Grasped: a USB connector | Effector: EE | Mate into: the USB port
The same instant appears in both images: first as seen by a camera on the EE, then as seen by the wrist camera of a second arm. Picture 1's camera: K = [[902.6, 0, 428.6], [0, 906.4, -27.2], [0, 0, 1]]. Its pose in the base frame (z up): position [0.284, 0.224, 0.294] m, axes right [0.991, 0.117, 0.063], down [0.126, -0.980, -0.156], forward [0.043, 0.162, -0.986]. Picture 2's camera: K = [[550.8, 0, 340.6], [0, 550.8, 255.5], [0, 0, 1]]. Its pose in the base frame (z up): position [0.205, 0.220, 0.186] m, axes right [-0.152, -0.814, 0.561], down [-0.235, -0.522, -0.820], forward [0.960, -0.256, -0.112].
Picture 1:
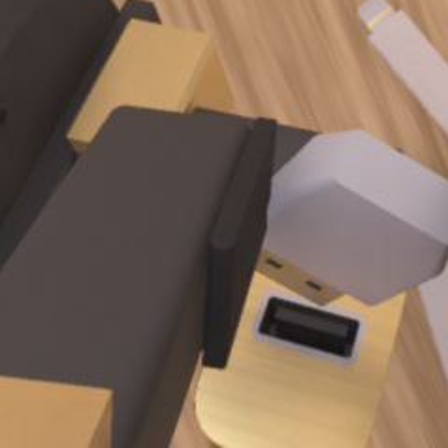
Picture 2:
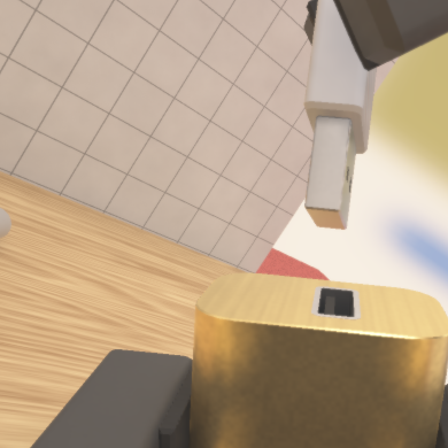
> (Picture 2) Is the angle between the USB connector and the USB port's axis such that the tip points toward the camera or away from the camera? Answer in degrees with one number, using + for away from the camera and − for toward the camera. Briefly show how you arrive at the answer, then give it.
If it were straight, the USB connector would be seen about 81° from end-on
It's seen about 101° from end-on
Its back end leans 101 - 81 = 20° away from the camera, so its tip points toward the camera
Answer: -20

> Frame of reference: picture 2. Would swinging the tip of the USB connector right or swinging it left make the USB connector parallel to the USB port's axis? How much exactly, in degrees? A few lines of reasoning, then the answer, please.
Tip at (326, 220)
20 mm back along its center line: (345, 77)
If it were straight, that would be at (342, 61)
The difference has a component of 3.2 px right
At about 7.66 px/mm, that's 3.2 / 7.66 = 0.4 mm
Its back end leans asin(0.4 / 20) = 1° that way, so its tip points left
Answer: right, 1 degree

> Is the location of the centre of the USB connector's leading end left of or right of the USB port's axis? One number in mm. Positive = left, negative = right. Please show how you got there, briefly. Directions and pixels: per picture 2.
Tip at (326, 220), USB port at (336, 301)
Gap along the axis ≈ 12.3 mm
Pushed straight in, it lands at (318, 308)
Its miss has a component of 17.7 px left
Scale that way ≈ 7.12 px/mm
Offset = 17.7 / 7.12 = 2.5 mm
Answer: 2.5

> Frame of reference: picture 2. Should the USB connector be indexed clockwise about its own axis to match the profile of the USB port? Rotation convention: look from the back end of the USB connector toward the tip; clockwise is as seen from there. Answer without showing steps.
no

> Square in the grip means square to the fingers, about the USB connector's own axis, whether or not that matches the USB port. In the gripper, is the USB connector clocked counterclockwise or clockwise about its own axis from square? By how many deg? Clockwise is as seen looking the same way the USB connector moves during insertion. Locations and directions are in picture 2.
clockwise, 16 degrees

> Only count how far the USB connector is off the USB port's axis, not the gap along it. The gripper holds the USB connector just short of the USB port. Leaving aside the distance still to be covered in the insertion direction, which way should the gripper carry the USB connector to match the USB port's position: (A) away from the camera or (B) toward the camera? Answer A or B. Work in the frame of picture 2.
A

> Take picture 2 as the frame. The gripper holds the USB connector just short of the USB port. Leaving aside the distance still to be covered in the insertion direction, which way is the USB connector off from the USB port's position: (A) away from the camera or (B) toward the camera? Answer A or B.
B
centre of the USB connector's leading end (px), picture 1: (286, 267)
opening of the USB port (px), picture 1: (309, 326)
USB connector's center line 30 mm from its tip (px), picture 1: (385, 199)
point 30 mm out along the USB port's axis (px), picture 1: (311, 239)
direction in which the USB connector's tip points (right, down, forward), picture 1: [-0.43, 0.47, 0.77]
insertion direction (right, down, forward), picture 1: [-0.11, 0.61, 0.79]
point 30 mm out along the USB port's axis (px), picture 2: (359, 85)
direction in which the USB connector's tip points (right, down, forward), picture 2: [-0.12, 0.98, -0.13]
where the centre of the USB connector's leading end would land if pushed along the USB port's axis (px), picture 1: (288, 300)

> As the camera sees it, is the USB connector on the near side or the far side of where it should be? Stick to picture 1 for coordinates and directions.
the far side

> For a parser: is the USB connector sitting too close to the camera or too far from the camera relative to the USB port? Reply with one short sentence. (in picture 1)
It is too far from the camera.
